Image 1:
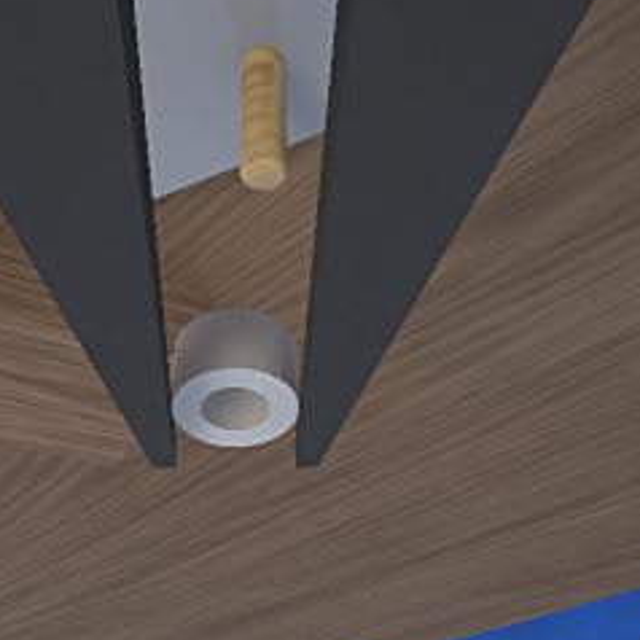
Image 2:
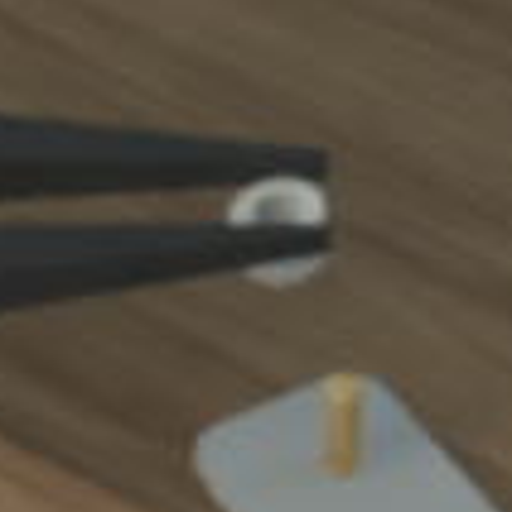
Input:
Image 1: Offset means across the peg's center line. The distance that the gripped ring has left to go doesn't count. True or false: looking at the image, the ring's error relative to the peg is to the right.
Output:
False
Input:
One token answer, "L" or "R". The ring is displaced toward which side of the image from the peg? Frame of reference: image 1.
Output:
L
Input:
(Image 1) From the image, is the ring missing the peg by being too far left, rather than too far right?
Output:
Yes
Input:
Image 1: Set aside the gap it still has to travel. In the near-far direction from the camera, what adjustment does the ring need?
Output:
Move it farther from the camera.
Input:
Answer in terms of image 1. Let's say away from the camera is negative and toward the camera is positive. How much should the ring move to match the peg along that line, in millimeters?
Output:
-13 mm
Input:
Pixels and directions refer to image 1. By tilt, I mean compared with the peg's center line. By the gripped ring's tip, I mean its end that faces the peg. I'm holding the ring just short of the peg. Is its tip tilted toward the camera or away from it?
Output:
Away from the camera.
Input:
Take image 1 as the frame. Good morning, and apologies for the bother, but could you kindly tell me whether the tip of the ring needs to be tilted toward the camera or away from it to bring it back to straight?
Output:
Toward
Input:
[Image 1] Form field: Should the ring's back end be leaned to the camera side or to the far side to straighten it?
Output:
The back end should be leaned 10° to the far side.
